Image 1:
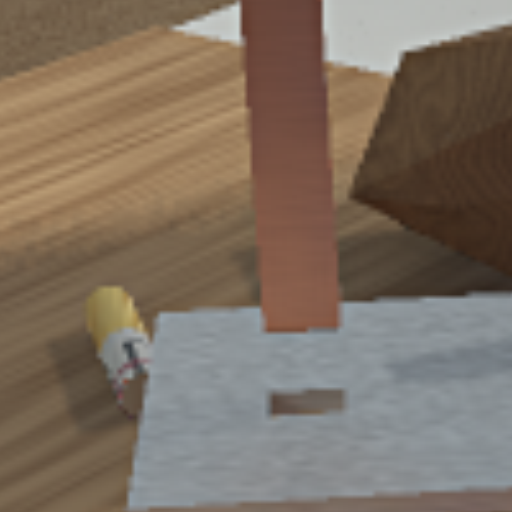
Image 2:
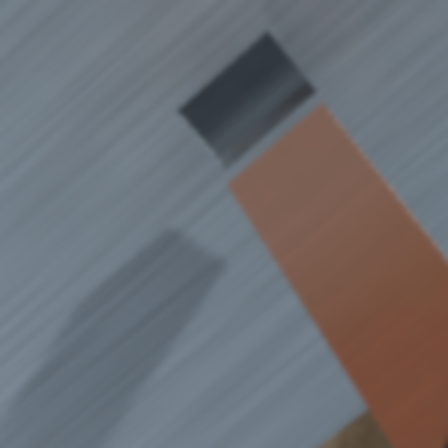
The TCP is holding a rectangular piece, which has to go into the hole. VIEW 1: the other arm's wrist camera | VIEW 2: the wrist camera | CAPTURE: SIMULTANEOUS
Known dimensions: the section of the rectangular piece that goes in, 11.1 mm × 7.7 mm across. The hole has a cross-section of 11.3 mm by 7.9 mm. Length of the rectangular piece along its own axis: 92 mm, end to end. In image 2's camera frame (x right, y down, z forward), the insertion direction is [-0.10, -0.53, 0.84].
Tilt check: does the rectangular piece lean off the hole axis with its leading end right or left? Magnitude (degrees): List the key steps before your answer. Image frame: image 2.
Leading end at (295, 168)
30 mm back along its center line: (411, 331)
If it were straight, that would be at (381, 297)
The difference has a component of 34.9 px right
At about 12.43 px/mm, that's 34.9 / 12.43 = 2.8 mm
Its back end leans asin(2.8 / 30) = 5° that way, so its leading end points left
Answer: 5° left

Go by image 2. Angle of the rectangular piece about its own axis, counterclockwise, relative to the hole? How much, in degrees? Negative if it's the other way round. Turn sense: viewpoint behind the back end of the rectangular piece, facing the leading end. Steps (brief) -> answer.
Across its leading end, its midline runs from (252, 205) to (339, 132)
Matched to the hole, that would run from (252, 205) to (339, 132)
So it's rolled about 0°
Answer: 0

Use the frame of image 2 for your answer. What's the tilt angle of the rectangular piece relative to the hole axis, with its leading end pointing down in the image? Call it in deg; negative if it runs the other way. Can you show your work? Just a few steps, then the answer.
Leading end at (295, 168)
30 mm back along its center line: (411, 331)
If it were straight, that would be at (381, 297)
The difference has a component of 37.1 px down in the image
At about 11.87 px/mm, that's 37.1 / 11.87 = 3.1 mm
Its back end leans asin(3.1 / 30) = 6° that way, so its leading end points up in the image
Answer: -6

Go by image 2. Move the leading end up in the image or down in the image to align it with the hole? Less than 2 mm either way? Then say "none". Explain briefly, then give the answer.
Leading end at (295, 168), hole at (246, 101)
Gap along the axis ≈ 10.4 mm
Pushed straight in, it lands at (271, 132)
Its miss has a component of 32.0 px down in the image
Scale that way ≈ 10.27 px/mm
Offset = 32.0 / 10.27 = 3.1 mm
Answer: up
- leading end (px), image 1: (303, 325)
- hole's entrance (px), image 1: (307, 402)
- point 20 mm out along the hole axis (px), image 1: (298, 274)
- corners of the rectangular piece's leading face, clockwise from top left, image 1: (268, 320), (337, 316), (337, 329), (267, 333)
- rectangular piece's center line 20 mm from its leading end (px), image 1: (293, 189)
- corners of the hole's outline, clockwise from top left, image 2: (175, 112), (267, 30), (317, 91), (225, 170)
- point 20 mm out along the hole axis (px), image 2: (292, 172)
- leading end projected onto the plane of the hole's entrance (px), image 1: (307, 389)

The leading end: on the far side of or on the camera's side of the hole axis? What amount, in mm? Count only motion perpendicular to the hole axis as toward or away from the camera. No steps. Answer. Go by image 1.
4.1 mm to the far side

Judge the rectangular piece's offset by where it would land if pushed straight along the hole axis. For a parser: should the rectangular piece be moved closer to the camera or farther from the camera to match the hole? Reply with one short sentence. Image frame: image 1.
It should be moved closer to the camera.
